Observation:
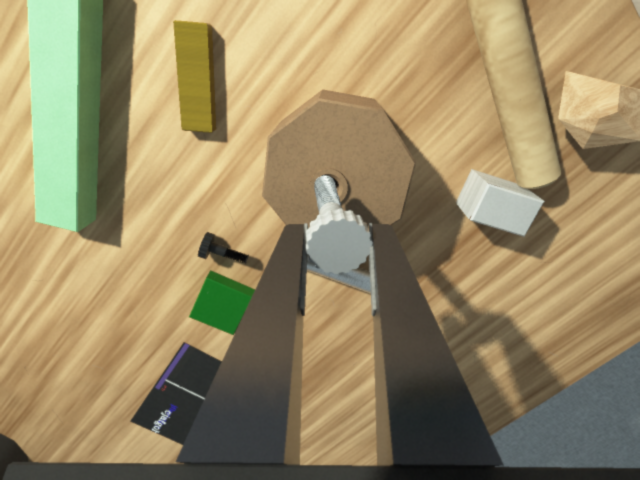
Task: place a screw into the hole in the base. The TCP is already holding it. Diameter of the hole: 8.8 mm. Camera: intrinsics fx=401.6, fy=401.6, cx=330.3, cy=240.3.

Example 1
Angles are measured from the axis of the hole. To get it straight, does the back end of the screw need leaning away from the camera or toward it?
Toward the camera

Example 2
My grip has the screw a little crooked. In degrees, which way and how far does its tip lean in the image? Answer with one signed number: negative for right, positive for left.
8.3°

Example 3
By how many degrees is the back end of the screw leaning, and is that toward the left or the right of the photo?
8.3°, toward the right.

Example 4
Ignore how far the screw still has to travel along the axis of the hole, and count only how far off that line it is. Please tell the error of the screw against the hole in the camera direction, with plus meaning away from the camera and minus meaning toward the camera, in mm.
-5 mm

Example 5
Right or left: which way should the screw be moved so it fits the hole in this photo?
right
